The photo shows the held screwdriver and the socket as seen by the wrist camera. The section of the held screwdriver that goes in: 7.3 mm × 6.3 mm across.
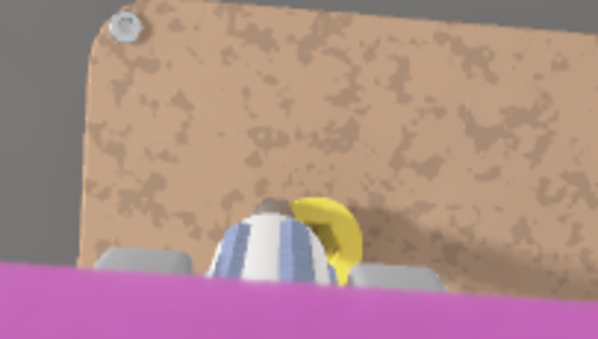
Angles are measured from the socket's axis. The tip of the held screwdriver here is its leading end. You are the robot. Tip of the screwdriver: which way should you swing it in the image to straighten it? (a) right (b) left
b
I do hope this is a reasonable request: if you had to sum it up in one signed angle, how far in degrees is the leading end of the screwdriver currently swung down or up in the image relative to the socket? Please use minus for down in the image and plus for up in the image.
+11°
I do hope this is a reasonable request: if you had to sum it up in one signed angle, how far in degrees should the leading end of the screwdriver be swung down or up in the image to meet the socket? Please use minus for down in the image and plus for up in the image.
-11°
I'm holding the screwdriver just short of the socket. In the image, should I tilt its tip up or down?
Down
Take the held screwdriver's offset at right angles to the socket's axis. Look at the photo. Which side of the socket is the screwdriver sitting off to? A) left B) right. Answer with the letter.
A
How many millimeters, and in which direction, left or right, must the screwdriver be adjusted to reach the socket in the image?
6.9 mm, right
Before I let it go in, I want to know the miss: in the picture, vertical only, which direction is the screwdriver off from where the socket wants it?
Up
